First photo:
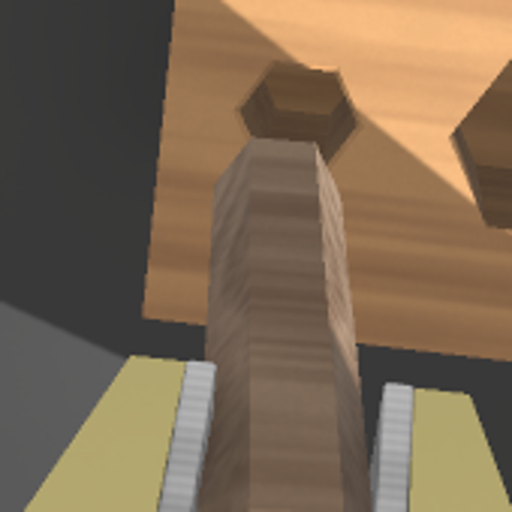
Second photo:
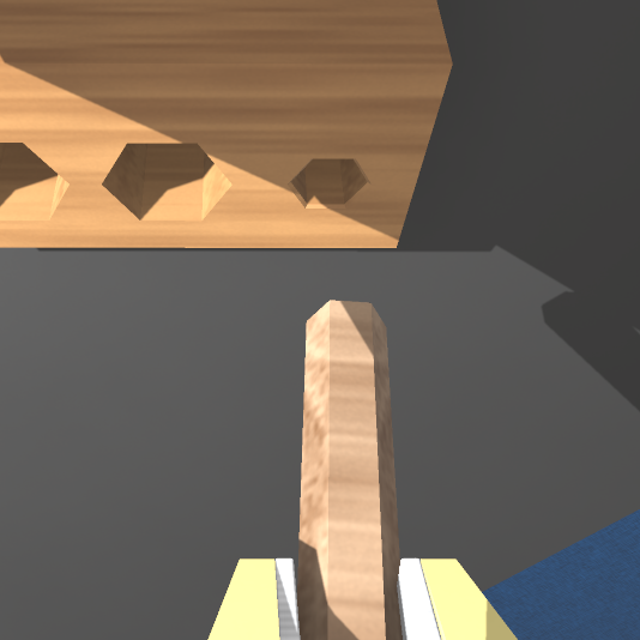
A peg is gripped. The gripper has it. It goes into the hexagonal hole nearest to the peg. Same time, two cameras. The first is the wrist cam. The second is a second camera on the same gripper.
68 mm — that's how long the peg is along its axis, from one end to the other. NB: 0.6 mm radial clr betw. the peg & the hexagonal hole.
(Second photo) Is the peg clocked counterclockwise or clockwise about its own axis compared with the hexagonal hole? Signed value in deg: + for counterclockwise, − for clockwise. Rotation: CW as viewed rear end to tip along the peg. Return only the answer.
0
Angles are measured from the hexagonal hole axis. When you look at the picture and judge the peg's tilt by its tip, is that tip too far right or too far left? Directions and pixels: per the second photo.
The tip is too far right.
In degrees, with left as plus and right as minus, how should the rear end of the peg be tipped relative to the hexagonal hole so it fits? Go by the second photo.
-4°
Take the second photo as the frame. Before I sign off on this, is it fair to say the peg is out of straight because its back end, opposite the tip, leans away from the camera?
No
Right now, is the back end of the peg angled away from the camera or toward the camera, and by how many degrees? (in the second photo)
Toward the camera, 9 degrees
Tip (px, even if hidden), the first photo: (277, 186)
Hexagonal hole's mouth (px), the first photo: (298, 119)
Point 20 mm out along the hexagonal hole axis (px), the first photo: (289, 163)
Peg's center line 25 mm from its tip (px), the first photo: (280, 298)
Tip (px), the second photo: (346, 319)
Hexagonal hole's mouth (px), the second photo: (329, 184)
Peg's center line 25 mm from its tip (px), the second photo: (347, 443)
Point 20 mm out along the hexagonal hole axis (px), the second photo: (337, 265)
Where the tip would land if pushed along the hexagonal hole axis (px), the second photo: (333, 187)
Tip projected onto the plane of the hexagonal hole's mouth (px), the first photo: (292, 113)
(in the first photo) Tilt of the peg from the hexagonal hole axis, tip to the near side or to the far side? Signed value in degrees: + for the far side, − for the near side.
-8
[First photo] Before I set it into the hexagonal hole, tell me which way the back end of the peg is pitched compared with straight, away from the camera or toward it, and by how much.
Away from the camera by 8°
